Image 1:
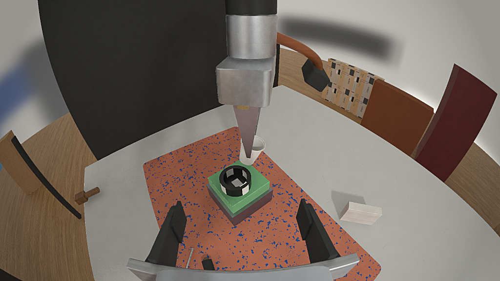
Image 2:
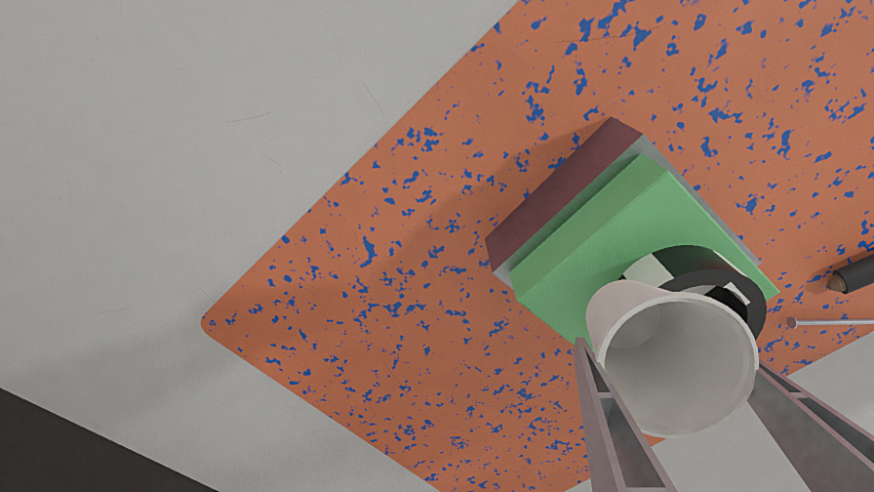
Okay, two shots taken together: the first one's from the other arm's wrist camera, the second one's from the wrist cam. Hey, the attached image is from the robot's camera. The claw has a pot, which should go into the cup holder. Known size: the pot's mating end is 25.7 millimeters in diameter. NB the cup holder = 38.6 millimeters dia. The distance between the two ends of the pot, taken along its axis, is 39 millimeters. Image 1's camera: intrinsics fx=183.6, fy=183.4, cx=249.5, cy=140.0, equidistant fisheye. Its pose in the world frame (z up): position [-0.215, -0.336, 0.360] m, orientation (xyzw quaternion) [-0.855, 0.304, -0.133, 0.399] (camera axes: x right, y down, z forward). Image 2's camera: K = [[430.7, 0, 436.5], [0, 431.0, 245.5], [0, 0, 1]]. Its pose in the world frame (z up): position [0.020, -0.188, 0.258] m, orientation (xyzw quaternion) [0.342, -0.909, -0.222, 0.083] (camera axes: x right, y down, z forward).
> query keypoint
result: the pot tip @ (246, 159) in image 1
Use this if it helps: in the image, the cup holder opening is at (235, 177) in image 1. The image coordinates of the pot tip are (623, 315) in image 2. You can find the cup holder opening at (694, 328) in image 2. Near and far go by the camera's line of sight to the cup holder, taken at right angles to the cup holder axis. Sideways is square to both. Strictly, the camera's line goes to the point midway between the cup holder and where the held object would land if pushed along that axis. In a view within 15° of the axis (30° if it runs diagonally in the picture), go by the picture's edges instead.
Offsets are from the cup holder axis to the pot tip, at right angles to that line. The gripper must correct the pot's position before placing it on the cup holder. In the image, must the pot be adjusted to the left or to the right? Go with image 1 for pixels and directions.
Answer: To the left
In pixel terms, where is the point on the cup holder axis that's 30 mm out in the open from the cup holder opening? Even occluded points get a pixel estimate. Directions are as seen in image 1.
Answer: (233, 164)
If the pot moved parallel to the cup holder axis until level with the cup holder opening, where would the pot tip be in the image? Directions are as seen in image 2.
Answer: (613, 299)
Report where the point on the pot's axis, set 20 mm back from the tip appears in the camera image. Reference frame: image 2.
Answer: (646, 338)
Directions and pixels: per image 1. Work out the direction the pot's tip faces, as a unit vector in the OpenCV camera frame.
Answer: [-0.28, 0.75, 0.60]
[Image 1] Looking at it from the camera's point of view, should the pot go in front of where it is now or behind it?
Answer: front
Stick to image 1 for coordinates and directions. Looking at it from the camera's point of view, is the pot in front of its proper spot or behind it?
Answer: behind
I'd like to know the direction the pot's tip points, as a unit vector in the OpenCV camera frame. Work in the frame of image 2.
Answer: [0.08, -0.19, 0.98]
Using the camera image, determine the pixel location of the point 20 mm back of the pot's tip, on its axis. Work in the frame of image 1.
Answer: (249, 151)
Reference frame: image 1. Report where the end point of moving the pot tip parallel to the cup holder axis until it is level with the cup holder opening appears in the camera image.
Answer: (246, 163)
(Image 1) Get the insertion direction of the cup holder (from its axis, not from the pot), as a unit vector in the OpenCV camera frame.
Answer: [0.02, 0.76, 0.65]
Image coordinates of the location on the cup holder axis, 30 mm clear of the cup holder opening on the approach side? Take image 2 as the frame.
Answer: (744, 387)
